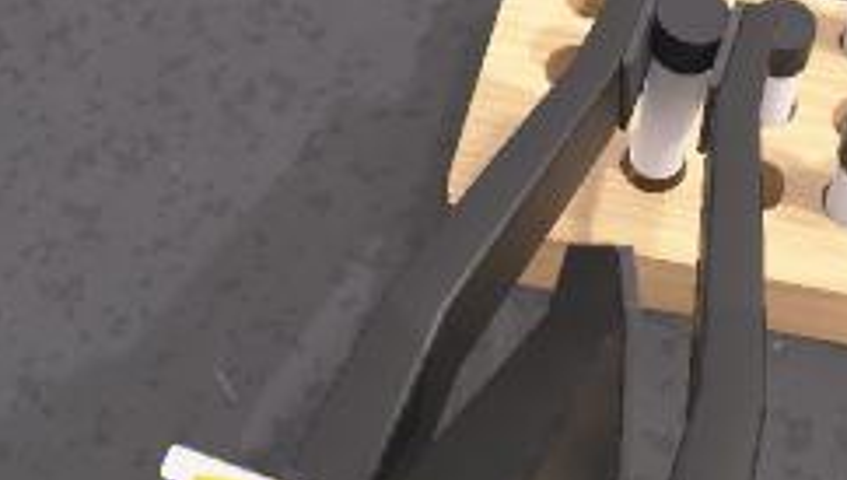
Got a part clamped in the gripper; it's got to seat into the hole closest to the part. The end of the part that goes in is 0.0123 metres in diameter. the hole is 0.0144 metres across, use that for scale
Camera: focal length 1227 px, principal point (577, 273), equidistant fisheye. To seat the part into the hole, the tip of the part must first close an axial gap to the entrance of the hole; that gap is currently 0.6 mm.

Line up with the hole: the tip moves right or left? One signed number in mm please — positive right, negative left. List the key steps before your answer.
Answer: Tip at (655, 157), hole at (653, 165)
Gap along the axis ≈ 0.6 mm
Pushed straight in, it lands at (655, 159)
Its miss has a component of 1.2 px right
Scale that way ≈ 4.38 px/mm
Offset = 1.2 / 4.38 = 0.3 mm
=> -0.3
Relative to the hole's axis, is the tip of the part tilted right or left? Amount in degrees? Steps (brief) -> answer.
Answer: Tip at (655, 157)
50 mm back along its center line: (691, 25)
If it were straight, that would be at (670, 20)
The difference has a component of 20.6 px right
At about 5.15 px/mm, that's 20.6 / 5.15 = 4.0 mm
Its rear end leans asin(4.0 / 50) = 5° that way, so its tip points left
=> left, 5°
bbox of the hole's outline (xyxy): [622, 138, 685, 192]
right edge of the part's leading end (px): (679, 161)
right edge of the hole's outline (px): (685, 168)
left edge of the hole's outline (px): (622, 161)
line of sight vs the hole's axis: 32°
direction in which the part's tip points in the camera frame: [-0.08, 0.43, 0.90]
